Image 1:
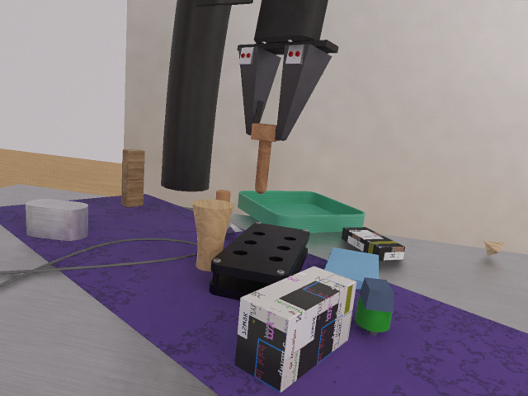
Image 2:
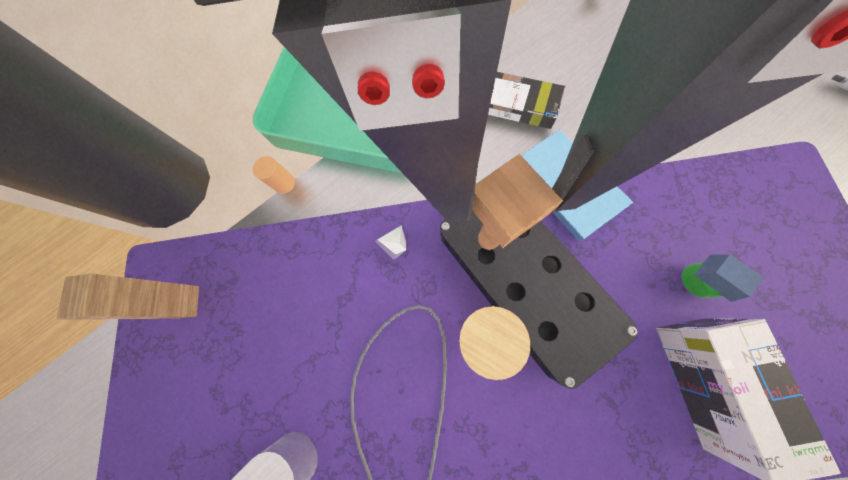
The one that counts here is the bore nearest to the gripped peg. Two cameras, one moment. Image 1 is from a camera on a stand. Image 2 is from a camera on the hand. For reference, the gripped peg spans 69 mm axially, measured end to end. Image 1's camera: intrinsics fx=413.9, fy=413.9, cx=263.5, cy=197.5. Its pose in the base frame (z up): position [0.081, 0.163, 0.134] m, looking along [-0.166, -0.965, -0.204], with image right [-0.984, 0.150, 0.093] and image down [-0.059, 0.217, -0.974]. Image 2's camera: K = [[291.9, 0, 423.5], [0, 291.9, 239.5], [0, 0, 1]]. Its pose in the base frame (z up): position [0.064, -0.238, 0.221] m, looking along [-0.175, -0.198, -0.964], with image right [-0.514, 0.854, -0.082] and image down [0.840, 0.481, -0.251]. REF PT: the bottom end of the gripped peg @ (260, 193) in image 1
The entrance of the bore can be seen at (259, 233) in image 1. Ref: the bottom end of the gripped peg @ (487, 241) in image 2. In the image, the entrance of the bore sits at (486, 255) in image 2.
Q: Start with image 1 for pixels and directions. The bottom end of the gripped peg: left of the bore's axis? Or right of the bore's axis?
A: Left
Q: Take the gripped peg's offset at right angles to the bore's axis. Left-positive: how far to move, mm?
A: -2.6 mm
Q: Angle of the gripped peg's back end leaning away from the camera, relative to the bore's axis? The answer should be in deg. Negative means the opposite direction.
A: -0.8
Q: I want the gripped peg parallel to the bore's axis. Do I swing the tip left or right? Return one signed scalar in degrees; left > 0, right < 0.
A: -0.4
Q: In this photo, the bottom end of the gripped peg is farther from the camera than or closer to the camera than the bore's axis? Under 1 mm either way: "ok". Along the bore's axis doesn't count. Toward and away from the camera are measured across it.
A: Farther
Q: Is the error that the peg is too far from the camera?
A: Yes
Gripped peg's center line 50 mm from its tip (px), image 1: (265, 143)
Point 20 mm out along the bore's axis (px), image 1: (260, 214)
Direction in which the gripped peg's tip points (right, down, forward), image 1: [-0.10, 0.97, 0.22]
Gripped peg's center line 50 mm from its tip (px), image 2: (504, 211)
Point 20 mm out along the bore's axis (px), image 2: (490, 249)
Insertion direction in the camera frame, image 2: [0.08, 0.25, 0.96]
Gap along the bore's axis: 40.8 mm
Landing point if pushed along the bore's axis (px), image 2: (480, 255)
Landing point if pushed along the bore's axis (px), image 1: (256, 232)
